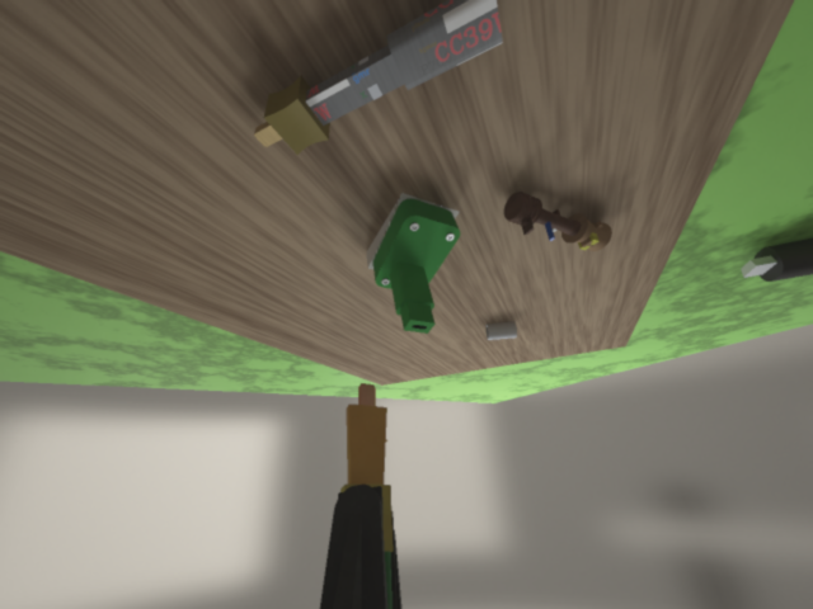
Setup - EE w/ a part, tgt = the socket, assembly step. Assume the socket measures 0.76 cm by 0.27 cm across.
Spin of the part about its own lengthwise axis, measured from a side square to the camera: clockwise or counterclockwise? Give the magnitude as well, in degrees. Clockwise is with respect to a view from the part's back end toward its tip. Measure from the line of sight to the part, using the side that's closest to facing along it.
Hard to tell from this view: probably between 47 degrees clockwise and 12 degrees clockwise. I'd look again from closer, or from another side.
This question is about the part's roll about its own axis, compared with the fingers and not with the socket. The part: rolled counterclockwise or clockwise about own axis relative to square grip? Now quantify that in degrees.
Hard to tell from this view: somewhere between 44 degrees clockwise and 10 degrees clockwise. I'd look again from closer, or from another side.
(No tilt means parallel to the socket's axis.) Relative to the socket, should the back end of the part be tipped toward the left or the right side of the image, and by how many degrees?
Toward the right side, 5 degrees
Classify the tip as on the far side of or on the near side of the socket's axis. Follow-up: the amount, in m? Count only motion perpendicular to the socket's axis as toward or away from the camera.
Near side, 0.005 m
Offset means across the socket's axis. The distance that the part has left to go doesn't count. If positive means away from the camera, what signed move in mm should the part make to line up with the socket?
+5 mm
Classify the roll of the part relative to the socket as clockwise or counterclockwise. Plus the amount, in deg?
Unclear from this view: probably between 8 degrees clockwise and 26 degrees counterclockwise. A closer look or another angle would help.
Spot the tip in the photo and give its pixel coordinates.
[367, 384]
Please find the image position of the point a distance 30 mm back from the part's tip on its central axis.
[366, 468]
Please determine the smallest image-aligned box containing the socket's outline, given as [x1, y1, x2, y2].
[411, 324, 427, 329]
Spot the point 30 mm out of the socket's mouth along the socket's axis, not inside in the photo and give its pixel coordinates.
[433, 387]
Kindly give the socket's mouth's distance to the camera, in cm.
14.7 cm
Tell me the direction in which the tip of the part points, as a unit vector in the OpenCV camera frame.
[-0.07, -0.76, 0.65]
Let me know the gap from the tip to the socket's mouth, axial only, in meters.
0.027 m
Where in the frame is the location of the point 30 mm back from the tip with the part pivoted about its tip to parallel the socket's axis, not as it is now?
[374, 468]
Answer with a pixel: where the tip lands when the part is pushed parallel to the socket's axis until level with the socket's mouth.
[362, 329]
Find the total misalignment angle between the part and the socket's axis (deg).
5 degrees
